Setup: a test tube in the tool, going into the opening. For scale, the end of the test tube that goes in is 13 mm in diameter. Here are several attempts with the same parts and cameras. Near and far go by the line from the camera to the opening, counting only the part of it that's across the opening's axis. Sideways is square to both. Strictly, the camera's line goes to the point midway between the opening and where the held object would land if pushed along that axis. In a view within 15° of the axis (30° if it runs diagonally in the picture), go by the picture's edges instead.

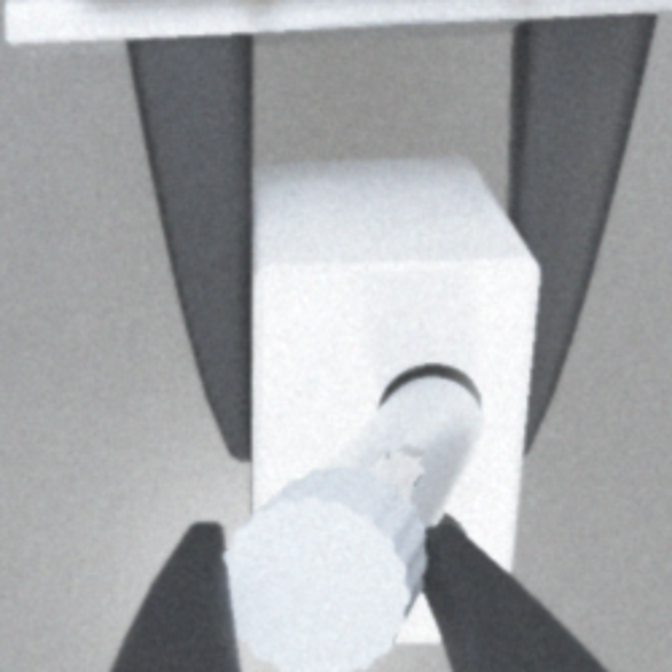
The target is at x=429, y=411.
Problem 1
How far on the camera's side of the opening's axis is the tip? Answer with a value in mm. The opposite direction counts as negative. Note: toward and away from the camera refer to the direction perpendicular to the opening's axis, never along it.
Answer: 0

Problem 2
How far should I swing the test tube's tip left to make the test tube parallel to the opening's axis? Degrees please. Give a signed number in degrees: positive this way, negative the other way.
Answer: 11

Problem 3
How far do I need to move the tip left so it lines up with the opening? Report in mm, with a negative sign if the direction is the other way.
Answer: 0

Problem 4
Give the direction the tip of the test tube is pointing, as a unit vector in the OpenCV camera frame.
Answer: [0.39, -0.26, 0.88]

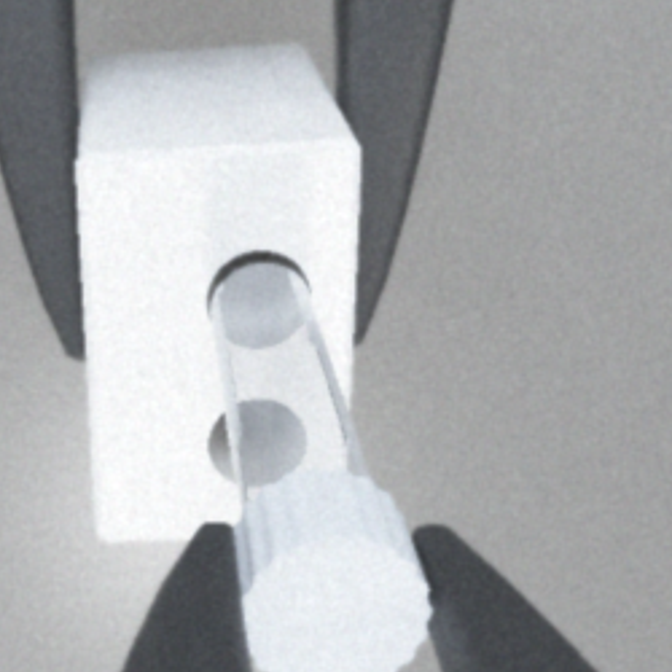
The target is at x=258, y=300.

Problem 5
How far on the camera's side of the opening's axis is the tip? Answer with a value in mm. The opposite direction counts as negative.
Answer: 0

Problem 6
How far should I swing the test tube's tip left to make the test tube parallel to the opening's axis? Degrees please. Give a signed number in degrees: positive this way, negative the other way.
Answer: 0

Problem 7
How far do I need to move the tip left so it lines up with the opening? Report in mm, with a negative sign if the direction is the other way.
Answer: 0

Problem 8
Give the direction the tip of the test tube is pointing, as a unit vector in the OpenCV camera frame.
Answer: [0.05, -0.50, 0.86]

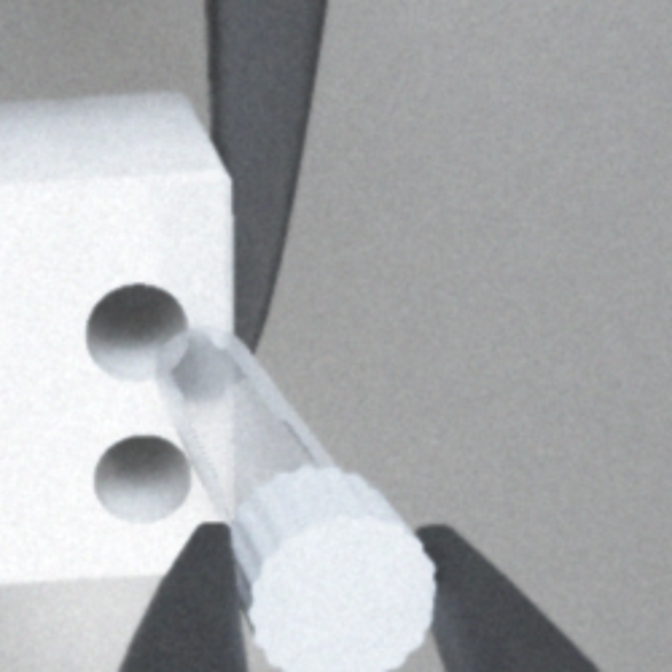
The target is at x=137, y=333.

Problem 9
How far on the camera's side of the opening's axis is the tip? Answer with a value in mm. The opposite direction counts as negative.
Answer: -7

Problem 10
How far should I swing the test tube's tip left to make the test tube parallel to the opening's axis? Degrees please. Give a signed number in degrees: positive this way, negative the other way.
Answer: -5

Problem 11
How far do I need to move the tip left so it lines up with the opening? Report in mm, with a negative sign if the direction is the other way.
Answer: 7

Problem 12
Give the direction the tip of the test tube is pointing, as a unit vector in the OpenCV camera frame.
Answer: [-0.06, -0.38, 0.92]

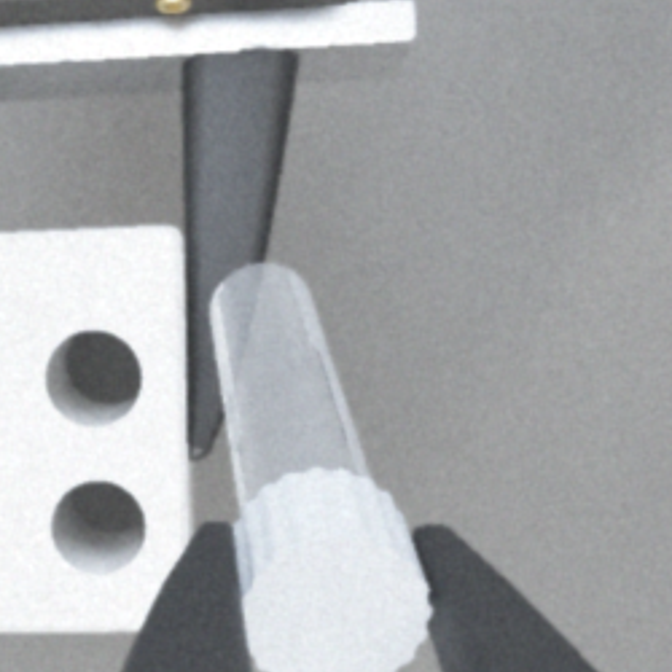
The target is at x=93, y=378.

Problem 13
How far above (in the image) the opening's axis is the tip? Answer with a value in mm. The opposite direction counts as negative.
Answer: 10

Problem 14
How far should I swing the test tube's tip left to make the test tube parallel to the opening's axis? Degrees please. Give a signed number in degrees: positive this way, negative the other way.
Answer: -4

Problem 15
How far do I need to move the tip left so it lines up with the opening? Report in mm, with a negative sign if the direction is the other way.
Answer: 22

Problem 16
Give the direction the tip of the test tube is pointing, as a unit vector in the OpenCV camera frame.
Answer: [0.05, -0.50, 0.86]

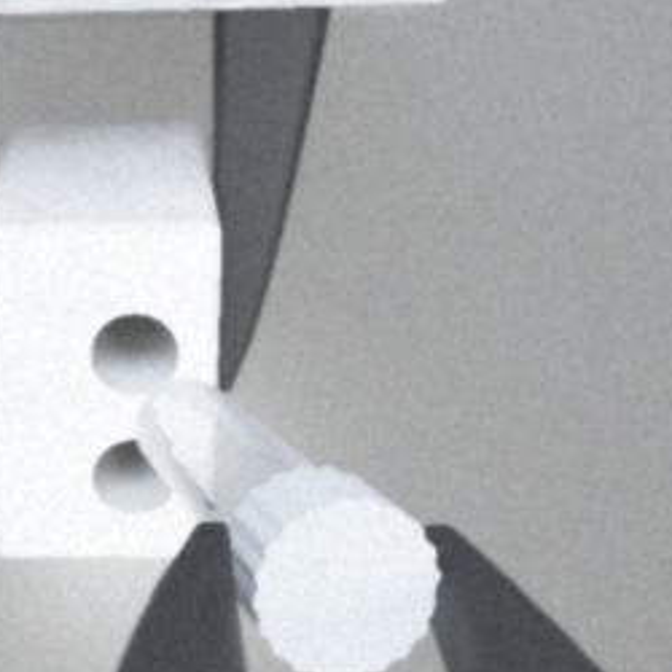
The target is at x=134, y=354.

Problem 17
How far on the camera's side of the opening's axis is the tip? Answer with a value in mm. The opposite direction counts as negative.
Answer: 2

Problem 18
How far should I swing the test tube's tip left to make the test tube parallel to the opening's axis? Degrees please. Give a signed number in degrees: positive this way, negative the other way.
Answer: -9

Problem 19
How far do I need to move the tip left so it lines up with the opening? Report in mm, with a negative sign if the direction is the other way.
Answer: 6

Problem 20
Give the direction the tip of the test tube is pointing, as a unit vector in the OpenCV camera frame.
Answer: [-0.09, -0.27, 0.96]

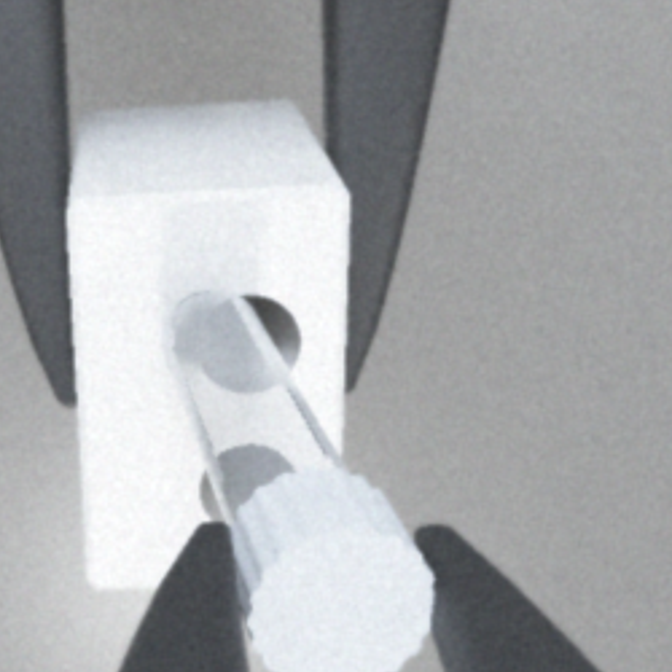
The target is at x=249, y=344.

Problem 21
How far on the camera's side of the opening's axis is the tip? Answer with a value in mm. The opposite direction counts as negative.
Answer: 3

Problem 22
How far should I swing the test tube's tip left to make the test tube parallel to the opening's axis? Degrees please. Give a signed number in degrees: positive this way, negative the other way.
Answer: -5

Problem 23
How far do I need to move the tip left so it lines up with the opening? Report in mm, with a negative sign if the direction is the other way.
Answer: -5

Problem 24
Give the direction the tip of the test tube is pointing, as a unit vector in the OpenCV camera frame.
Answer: [-0.05, -0.45, 0.89]

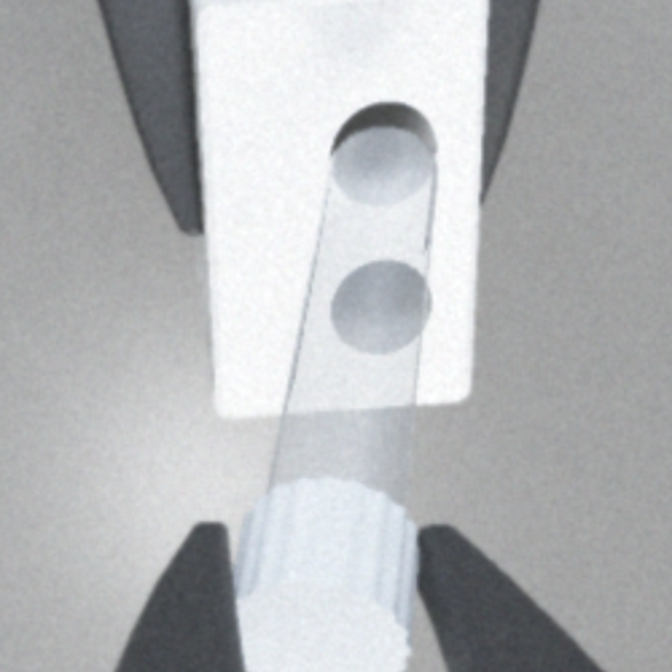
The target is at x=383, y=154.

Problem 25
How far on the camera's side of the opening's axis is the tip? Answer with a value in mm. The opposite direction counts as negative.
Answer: 3

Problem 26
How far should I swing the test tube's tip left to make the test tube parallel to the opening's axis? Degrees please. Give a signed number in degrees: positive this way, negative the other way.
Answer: 20

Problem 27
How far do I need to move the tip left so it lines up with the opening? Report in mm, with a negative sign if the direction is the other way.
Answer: -1

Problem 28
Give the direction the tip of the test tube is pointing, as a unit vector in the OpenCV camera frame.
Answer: [0.24, -0.73, 0.64]
